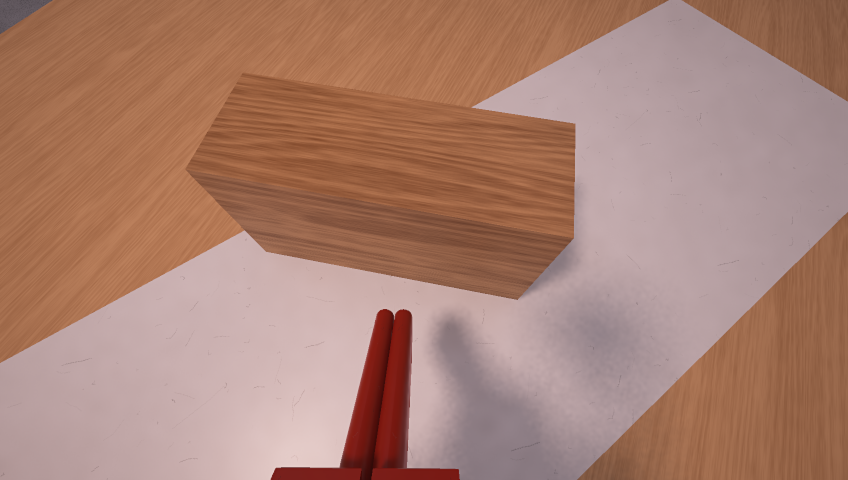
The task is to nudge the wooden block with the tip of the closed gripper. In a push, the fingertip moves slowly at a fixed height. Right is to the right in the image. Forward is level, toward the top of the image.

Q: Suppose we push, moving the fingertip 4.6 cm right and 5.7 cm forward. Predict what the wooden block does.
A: It slides, and turns counterclockwise by about 15° (seen from above).

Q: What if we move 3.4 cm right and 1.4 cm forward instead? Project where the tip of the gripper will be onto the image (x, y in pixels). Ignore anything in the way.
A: [476, 298]
